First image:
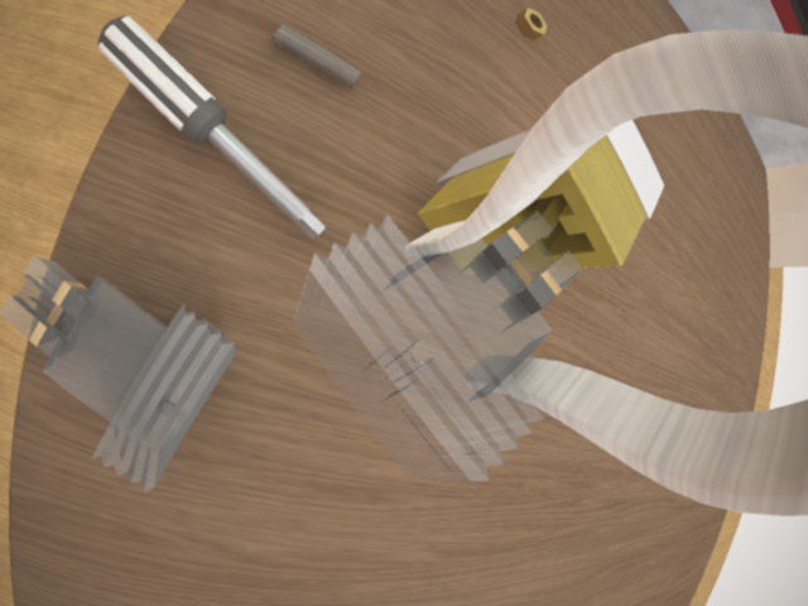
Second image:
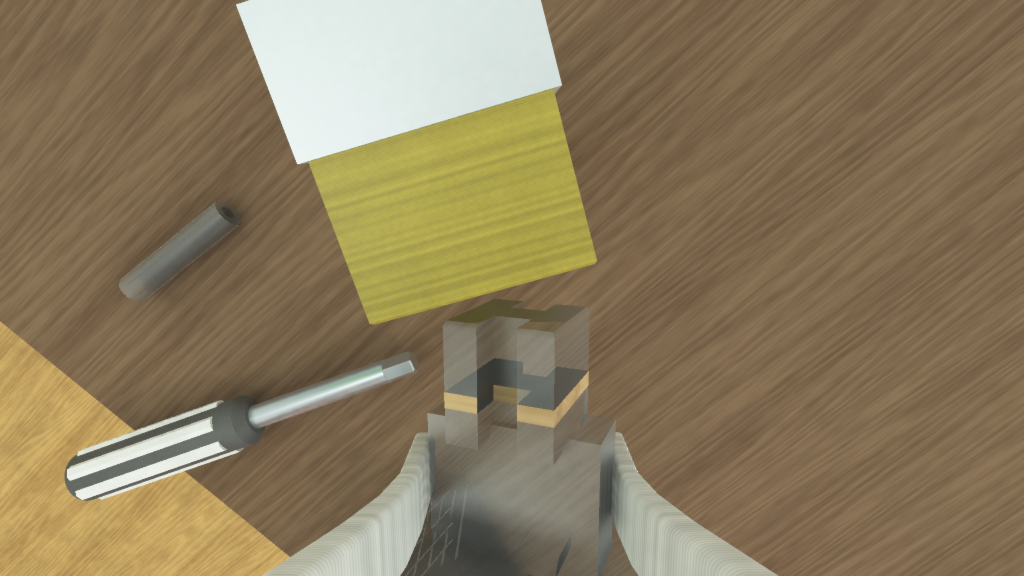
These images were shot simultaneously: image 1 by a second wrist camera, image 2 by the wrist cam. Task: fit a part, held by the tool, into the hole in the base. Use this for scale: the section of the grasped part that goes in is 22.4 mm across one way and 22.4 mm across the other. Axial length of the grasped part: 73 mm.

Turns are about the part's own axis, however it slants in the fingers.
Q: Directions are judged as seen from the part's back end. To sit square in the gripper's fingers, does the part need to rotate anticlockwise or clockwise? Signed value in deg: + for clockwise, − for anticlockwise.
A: 23
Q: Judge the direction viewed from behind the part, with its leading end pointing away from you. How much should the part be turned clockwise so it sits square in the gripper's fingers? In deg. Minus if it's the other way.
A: 23
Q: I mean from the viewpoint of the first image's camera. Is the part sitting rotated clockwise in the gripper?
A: No
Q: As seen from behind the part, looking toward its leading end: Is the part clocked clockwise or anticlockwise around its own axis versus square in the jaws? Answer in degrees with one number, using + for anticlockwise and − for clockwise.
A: 23
